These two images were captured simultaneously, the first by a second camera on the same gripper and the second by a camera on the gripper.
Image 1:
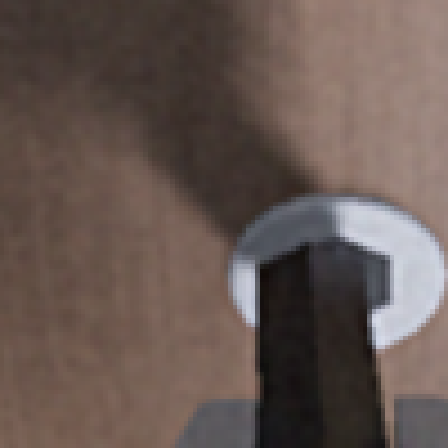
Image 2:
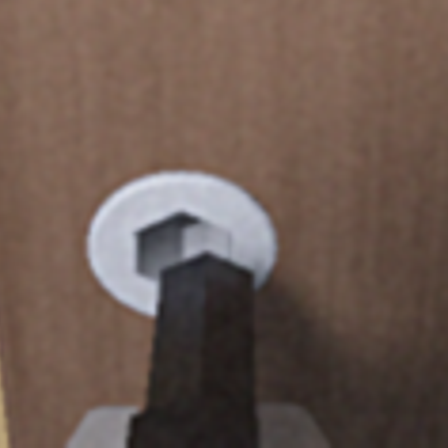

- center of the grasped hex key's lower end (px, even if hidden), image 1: x=309, y=283
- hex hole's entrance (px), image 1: x=337, y=282
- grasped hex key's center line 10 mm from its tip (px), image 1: x=315, y=365
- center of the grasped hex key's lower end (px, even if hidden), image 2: x=207, y=287
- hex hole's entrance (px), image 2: x=182, y=253
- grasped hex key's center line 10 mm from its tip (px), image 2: x=204, y=356
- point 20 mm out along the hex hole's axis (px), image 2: x=182, y=396
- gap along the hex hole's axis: 2.7 mm
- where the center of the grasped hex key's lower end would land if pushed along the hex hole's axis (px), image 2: x=206, y=270
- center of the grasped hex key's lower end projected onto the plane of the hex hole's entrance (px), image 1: x=309, y=263
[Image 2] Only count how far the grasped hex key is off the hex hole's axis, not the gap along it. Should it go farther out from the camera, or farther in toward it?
Farther in toward the camera, 2.0 mm.
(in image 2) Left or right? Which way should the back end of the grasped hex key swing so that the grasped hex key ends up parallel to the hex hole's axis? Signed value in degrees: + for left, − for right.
-3
